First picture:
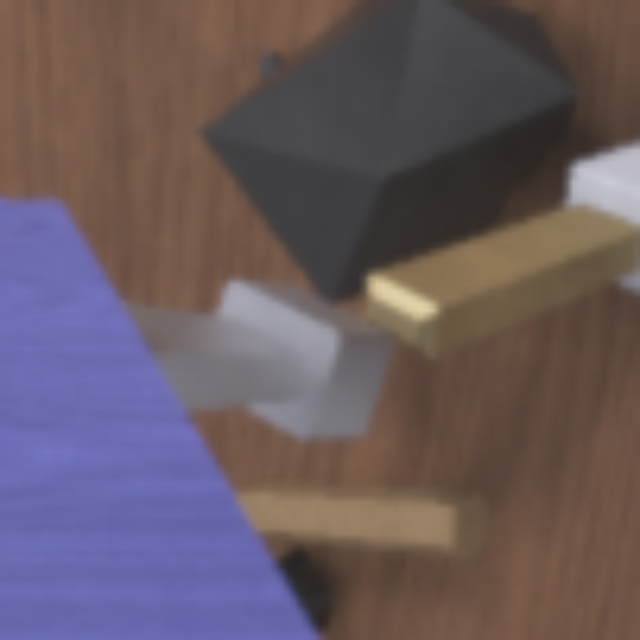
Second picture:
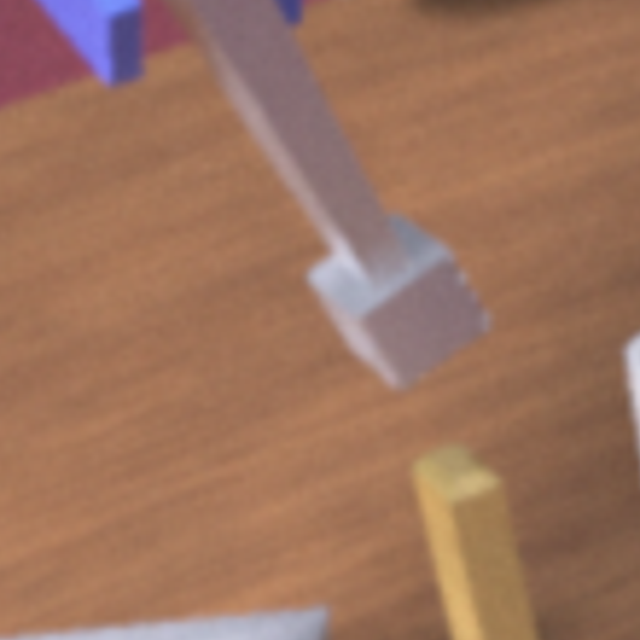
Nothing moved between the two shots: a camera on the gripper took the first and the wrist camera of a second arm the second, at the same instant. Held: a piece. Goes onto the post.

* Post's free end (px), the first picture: (392, 318)
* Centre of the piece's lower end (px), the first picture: (325, 359)
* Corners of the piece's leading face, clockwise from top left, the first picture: (287, 283), (399, 335), (364, 440), (256, 381)
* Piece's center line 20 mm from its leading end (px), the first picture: (205, 356)
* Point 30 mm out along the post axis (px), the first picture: (204, 385)
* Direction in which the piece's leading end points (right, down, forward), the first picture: [0.78, 0.12, 0.62]
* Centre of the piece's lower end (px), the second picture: (420, 336)
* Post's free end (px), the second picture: (453, 461)
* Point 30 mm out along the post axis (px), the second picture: (399, 210)
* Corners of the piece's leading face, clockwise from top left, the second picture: (349, 346), (437, 282), (495, 326), (402, 394)
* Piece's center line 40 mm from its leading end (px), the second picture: (238, 34)
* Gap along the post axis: 14.3 mm
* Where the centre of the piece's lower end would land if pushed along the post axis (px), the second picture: (445, 452)
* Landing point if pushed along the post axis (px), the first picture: (409, 328)

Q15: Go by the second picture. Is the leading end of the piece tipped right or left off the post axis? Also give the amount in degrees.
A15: Right, 17°

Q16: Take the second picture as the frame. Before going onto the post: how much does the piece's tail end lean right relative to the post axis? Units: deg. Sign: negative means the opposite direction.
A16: -17

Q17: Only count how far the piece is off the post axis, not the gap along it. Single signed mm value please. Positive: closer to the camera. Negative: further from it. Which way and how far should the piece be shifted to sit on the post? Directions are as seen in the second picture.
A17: 2.7

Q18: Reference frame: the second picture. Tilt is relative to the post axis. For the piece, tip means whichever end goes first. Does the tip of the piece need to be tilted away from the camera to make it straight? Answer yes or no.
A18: no

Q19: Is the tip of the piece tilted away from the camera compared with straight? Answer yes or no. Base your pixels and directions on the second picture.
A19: yes

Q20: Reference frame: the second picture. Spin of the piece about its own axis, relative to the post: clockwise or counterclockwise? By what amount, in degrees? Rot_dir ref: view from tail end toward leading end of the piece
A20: Counterclockwise, 1°

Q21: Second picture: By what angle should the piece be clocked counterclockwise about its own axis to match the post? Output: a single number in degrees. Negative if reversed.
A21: -1
